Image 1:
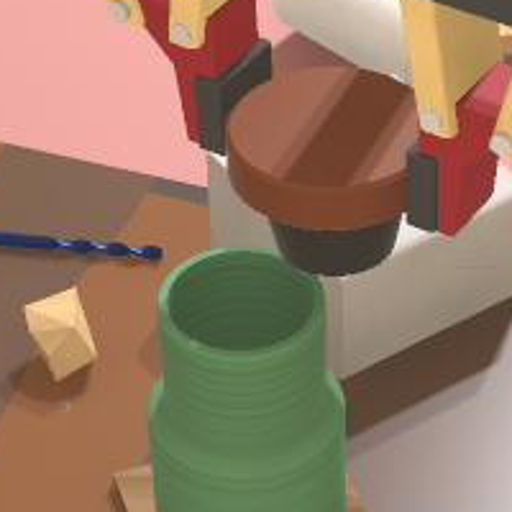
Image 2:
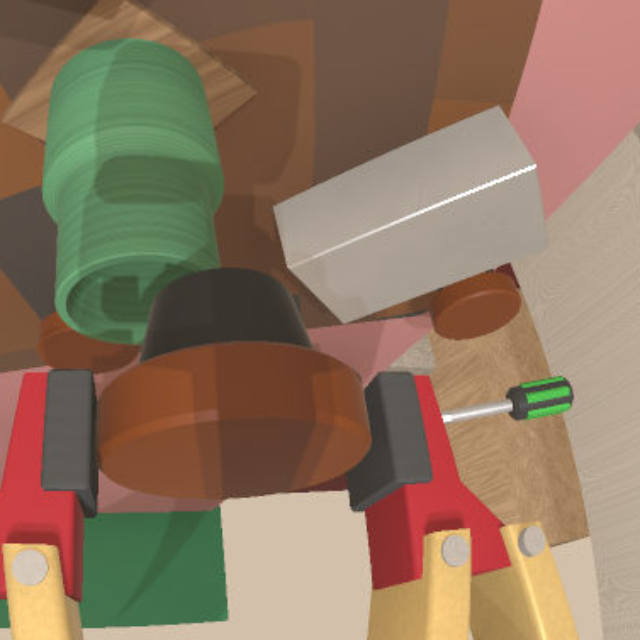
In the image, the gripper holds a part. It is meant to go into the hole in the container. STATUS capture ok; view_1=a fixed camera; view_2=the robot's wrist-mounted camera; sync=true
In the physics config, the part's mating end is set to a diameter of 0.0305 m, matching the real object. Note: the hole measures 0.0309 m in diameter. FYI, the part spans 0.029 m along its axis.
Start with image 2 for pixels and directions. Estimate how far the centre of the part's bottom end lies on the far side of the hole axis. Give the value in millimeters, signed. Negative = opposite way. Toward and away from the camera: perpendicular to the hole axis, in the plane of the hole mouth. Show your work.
Image 2: leading end at (222, 310), hole at (140, 305)
Image 1: leading end at (336, 238), hole at (241, 299)
Let g be the gap along the axis, d the offset away from image 2's camera, and s the offset to the right in image 2
s ≈ 15.4 mm
In image 2 it looks 1.7 mm out along the axis: 0.84 g + 0.53 d - 0.04 s = 1.7
In image 1 it looks 11.9 mm out along the axis: 0.74 g - 0.59 d - 0.32 s = 11.9
Solving: g = 11.6 mm, d = -14.0 mm
Final answer: -14.0

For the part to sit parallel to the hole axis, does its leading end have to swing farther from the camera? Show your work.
If it were straight, the part would be seen about 59° from end-on
It's seen about 57° from end-on
Its rear end leans 59 - 57 = 2° closer to the camera, so its leading end points farther from the camera
Final answer: no
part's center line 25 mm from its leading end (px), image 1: (332, 139)
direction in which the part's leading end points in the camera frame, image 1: [-0.01, 0.71, 0.70]
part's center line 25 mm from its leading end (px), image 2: (233, 445)
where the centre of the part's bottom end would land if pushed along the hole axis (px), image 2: (214, 258)
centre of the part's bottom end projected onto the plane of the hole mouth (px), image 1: (336, 280)

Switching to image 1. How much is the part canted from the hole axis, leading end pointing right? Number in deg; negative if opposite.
1

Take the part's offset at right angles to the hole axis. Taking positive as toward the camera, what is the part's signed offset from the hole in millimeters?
-5.5 mm

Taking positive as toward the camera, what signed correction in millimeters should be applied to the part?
+5.5 mm
